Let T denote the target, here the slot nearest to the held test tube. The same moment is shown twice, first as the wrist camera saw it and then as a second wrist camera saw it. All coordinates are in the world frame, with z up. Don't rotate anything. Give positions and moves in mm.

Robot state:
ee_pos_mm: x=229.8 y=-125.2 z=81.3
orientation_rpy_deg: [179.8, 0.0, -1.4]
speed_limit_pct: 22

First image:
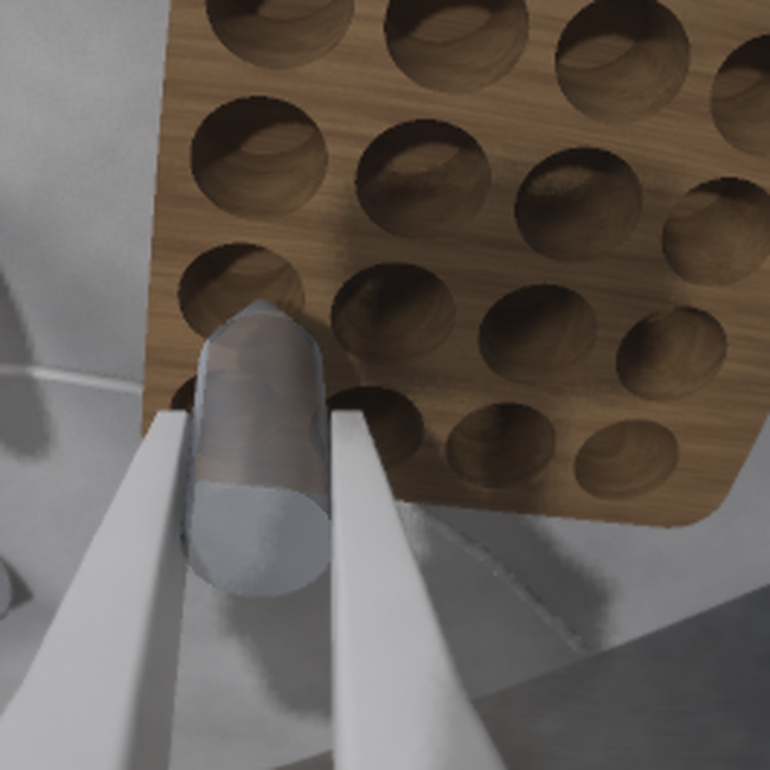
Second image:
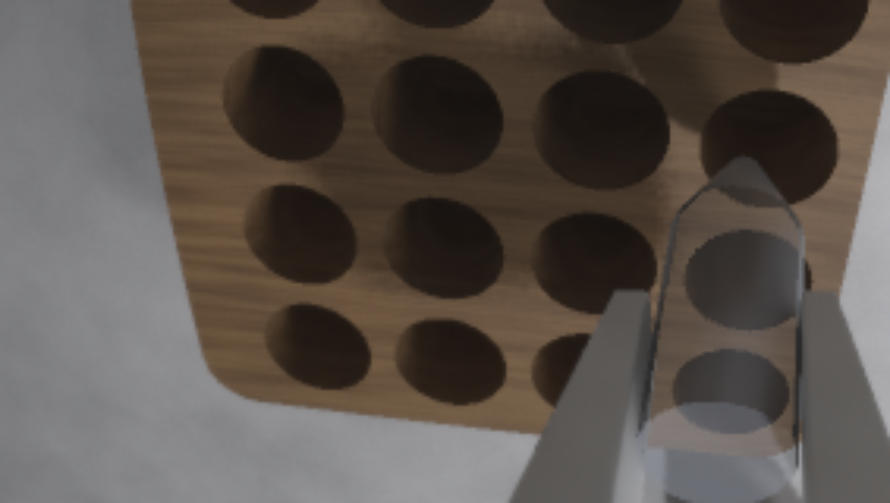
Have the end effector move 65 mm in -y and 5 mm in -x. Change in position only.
x=-5.0 y=-65.0 z=0.0

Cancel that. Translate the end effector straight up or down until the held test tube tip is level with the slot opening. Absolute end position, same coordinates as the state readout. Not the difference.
x=229.8 y=-125.2 z=76.1
